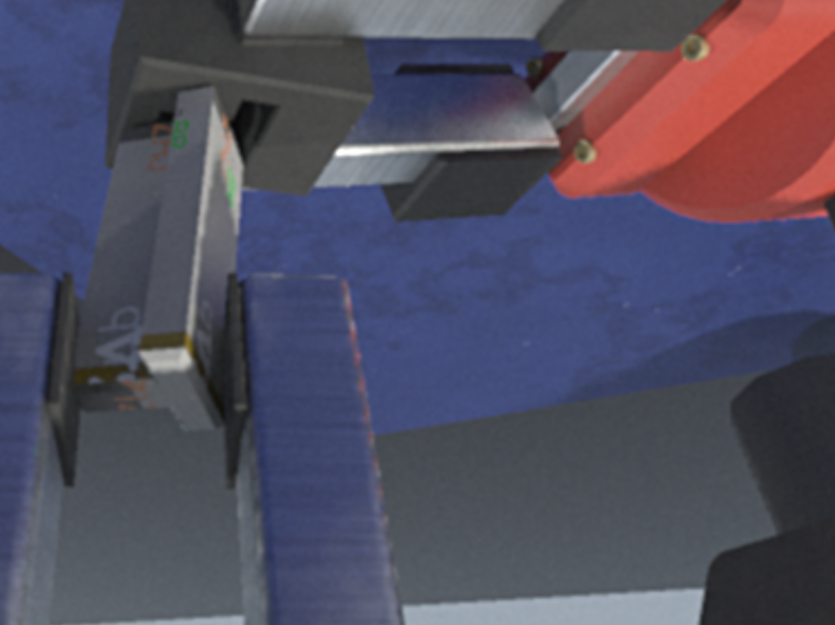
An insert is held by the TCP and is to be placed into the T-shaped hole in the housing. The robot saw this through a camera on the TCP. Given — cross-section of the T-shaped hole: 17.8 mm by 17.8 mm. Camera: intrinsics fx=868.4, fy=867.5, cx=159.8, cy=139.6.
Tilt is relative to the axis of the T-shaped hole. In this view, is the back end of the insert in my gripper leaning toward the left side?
Yes
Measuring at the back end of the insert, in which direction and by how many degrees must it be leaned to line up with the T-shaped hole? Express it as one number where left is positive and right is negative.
-6°
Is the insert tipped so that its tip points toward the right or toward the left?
Its tip points toward the right.
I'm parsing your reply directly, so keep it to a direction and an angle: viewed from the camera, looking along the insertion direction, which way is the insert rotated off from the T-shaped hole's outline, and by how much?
counterclockwise 32°
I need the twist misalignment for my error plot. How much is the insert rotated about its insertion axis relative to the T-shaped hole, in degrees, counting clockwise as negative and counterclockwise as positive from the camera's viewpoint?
32°
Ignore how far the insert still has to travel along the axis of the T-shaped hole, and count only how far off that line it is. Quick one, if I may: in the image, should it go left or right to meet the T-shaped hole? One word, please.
right
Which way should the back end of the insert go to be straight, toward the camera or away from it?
Away from the camera, by 9°.
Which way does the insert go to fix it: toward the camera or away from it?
Away from the camera, 2.0 mm.
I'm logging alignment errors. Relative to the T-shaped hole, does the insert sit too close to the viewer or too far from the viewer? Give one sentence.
It sits too close to the viewer.
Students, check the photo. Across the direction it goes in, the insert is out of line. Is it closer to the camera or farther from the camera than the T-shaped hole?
Closer
